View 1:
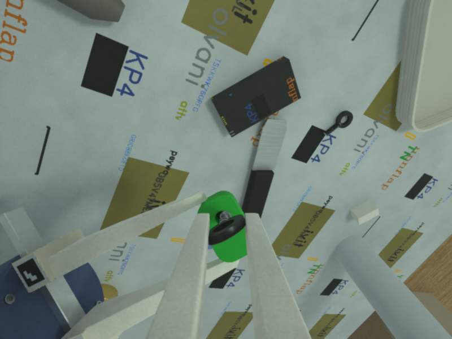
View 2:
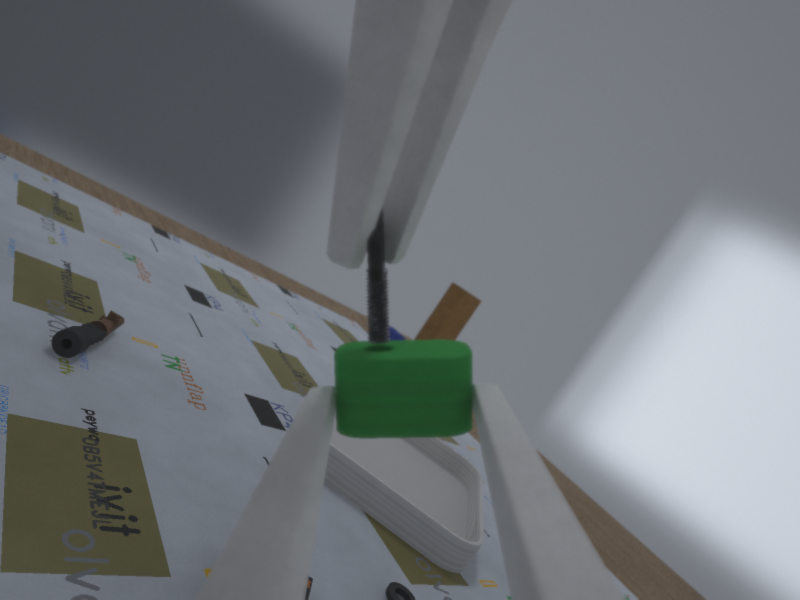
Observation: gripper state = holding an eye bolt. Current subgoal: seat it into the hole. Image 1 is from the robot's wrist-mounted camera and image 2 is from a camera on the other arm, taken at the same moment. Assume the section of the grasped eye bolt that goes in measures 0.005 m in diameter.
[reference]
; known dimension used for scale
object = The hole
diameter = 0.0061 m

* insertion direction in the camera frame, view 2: [0.02, 0.99, 0.11]
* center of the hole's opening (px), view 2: [379, 348]
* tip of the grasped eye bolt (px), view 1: [225, 216]
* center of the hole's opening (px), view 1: [222, 218]
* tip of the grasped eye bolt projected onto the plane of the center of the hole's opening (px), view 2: [378, 346]
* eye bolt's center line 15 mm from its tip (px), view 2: [377, 272]
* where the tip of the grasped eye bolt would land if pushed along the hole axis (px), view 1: [225, 216]

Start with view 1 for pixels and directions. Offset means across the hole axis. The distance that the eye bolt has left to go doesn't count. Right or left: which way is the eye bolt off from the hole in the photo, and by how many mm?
Right, 2 mm

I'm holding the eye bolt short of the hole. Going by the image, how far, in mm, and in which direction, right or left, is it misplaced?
2 mm, right
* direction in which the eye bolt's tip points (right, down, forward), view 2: [0.02, 0.99, 0.11]
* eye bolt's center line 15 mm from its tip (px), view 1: [225, 225]
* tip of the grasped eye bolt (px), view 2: [378, 341]
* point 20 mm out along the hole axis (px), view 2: [376, 254]
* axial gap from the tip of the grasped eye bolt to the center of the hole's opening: 1 mm

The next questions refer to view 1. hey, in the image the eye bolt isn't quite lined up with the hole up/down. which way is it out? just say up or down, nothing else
up
